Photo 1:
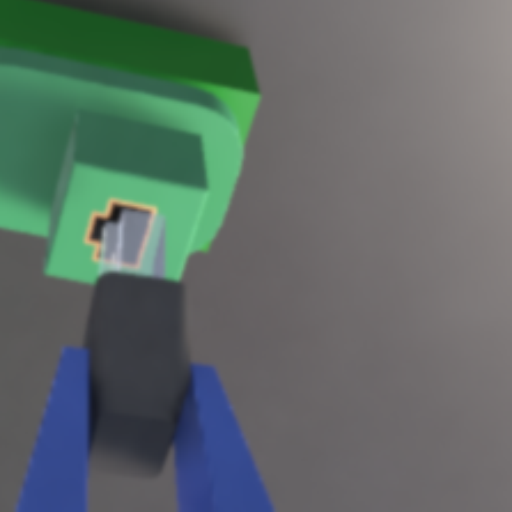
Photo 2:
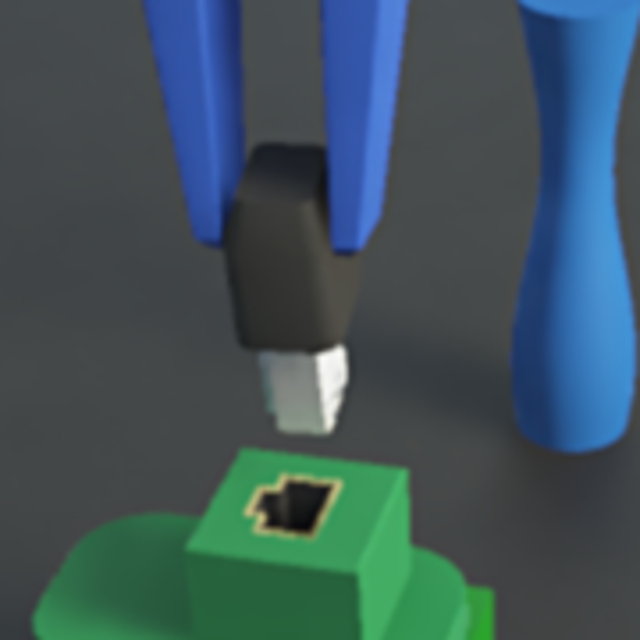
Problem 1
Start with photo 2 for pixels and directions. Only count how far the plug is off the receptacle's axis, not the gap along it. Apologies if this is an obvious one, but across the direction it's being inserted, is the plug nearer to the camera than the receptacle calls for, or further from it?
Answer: further
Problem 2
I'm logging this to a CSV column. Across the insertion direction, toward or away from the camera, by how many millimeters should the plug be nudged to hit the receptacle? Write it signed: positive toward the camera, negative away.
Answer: 7.6
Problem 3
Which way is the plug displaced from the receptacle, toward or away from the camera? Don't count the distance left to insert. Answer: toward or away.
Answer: away
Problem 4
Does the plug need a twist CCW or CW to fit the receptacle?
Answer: It needs a 5° twist CW.
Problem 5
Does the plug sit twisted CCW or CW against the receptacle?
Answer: It sits twisted 5° CCW.
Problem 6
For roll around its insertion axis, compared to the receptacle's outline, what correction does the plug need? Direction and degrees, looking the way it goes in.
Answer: Clockwise 5°
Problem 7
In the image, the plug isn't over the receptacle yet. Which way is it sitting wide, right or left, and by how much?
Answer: Right, 2.9 mm
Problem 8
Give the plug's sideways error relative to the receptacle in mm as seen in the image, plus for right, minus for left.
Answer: +2.9 mm
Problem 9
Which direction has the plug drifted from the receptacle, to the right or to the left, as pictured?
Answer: It has drifted to the right.
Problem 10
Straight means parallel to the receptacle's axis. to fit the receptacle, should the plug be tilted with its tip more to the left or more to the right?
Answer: left
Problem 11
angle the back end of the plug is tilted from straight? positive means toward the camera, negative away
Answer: +7°
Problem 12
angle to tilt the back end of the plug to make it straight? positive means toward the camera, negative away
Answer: -7°
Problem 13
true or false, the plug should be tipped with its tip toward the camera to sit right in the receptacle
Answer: true
